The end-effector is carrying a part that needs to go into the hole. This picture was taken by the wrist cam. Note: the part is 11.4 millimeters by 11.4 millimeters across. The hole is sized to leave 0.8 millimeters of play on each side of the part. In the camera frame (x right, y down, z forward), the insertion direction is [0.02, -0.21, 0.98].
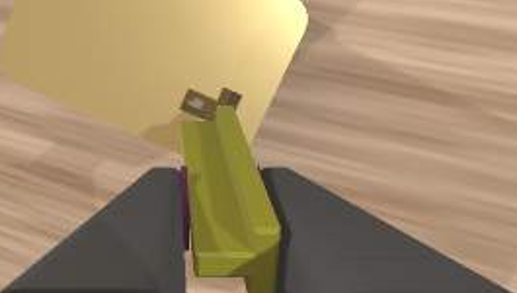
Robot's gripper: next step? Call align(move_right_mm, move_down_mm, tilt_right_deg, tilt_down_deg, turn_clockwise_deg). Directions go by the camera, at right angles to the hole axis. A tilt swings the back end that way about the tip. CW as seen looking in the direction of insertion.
align(1.2, -2.7, -1, -10, 24)
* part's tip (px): [206, 128]
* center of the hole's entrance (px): [207, 109]
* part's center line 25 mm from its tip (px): [216, 173]
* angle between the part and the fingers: 12 degrees
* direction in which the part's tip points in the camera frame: [0.01, -0.37, 0.93]
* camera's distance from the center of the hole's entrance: 14.7 cm
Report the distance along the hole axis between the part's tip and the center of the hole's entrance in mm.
Can't tell exactly when looking along the axis: about 2 to 18 mm. A side view would help.
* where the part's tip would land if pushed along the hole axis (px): [202, 119]
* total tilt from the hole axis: 10 degrees
